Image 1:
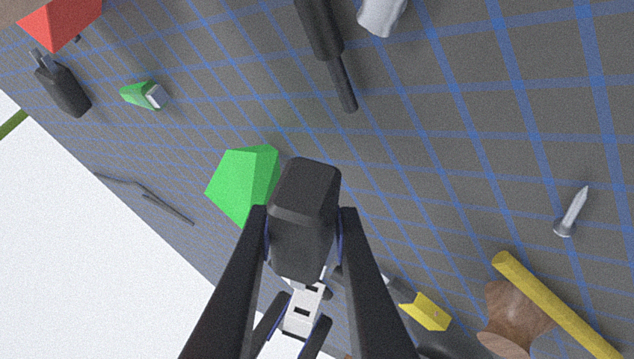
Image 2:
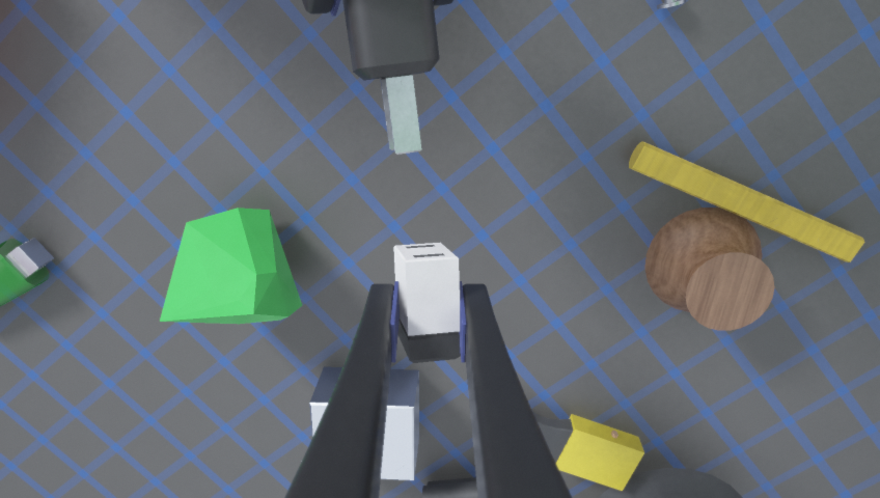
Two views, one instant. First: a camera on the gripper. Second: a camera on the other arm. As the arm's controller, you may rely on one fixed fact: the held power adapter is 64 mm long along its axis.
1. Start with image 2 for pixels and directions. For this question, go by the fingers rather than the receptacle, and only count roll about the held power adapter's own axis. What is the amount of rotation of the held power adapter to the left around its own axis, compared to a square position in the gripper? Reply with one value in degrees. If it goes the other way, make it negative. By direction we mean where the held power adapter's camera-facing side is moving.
19
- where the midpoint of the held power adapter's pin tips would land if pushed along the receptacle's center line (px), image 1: (297,299)
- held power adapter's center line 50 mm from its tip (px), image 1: (304,210)
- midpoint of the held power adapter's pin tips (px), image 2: (405,150)
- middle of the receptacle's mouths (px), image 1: (306,299)
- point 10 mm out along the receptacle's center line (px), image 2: (423,212)

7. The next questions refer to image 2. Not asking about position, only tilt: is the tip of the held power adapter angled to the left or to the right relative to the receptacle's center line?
right
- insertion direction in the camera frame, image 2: [0.04, 0.98, 0.20]

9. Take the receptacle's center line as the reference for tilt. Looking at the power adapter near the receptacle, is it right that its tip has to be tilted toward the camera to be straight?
Yes

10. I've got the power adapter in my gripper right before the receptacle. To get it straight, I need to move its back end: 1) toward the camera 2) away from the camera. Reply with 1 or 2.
2
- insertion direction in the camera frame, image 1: [-0.12, 0.58, 0.80]
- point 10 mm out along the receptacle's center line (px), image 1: (308,290)
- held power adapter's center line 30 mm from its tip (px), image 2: (388,23)

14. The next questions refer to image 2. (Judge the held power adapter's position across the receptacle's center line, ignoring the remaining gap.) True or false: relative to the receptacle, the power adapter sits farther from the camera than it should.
False
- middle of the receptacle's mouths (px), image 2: (424,250)

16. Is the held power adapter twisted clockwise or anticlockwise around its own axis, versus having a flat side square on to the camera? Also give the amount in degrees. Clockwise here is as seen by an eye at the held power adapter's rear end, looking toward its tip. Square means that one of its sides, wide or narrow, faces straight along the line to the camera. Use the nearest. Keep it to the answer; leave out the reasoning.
anticlockwise, 7°
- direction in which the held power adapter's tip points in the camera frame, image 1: [-0.02, 0.59, 0.81]

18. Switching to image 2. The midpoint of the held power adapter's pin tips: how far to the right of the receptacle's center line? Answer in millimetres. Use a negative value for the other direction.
-3.8
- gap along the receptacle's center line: 25.8 mm
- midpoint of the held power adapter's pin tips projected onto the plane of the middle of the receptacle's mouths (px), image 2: (409,252)
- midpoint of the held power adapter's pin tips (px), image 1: (302,274)
